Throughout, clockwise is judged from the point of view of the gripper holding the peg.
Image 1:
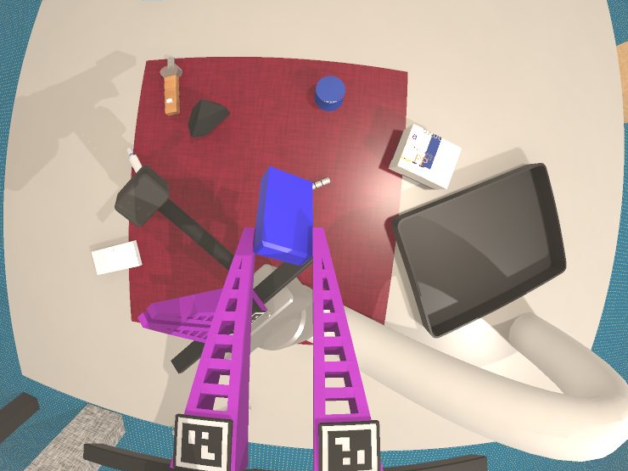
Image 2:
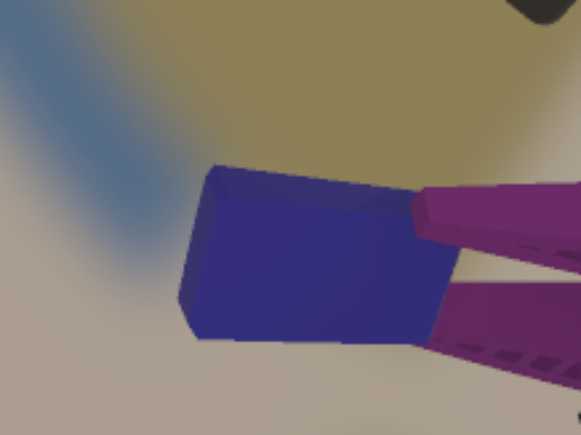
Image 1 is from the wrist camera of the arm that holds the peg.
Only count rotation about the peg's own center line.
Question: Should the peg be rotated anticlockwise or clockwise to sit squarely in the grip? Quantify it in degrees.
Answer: Anticlockwise, 29°
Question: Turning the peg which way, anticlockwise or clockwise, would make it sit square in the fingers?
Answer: Anticlockwise
